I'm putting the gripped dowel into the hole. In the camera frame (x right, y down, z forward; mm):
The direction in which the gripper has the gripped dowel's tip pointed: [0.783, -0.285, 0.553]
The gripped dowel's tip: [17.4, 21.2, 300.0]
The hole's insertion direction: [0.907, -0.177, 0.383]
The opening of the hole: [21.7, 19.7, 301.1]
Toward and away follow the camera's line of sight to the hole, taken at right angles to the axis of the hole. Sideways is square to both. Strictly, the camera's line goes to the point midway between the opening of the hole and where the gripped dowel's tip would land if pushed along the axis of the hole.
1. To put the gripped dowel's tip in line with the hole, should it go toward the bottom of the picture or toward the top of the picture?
up

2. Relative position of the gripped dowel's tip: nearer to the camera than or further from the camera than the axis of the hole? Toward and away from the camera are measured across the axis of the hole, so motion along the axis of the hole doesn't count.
further

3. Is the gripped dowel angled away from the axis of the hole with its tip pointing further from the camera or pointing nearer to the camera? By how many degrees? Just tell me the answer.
further, 11°

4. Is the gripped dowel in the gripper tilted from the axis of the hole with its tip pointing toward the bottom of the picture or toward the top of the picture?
up
